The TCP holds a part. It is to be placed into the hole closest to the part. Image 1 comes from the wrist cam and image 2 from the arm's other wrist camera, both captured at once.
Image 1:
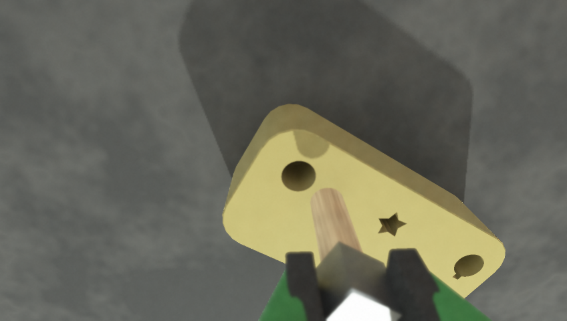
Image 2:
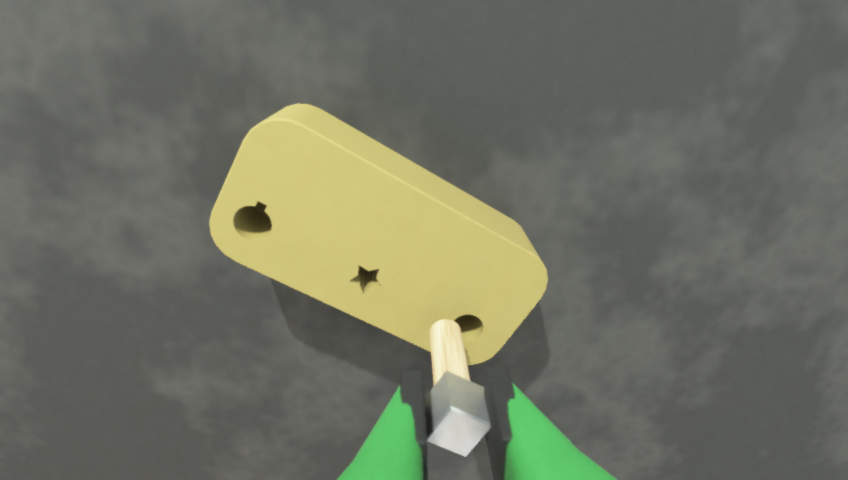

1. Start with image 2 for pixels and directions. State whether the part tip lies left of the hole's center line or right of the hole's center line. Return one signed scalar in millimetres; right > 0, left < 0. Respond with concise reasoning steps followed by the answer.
Tip at (445, 332), hole at (466, 328)
Gap along the axis ≈ 8.2 mm
Pushed straight in, it lands at (443, 317)
Its miss has a component of 21.6 px left
Scale that way ≈ 3.0 px/mm
Offset = 21.6 / 3.0 = 7.2 mm
Answer: -7.2

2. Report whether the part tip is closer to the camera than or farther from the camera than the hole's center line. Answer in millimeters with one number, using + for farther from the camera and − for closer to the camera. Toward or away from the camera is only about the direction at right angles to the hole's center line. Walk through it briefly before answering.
Image 2: tip at (445, 332), hole at (466, 328)
Image 1: tip at (326, 202), hole at (298, 176)
Let g be the gap along the axis, d the offset away from image 2's camera, and s the offset to the right in image 2
s ≈ -7.2 mm
In image 2 it looks 0.0 mm out along the axis: 0.59 g + 0.81 d + 0.03 s = 0.0
In image 1 it looks 8.7 mm out along the axis: 0.48 g - 0.88 d + 0.03 s = 8.7
Solving: g = 8.2 mm, d = -5.7 mm
Answer: -5.7
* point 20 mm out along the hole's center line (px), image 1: (303, 213)
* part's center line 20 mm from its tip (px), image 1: (339, 247)
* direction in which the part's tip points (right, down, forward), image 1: [-0.02, -0.43, 0.90]
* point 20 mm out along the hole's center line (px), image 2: (475, 367)
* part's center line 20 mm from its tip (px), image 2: (450, 375)
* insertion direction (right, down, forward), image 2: [-0.04, -0.41, 0.91]
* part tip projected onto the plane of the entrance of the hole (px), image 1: (323, 188)
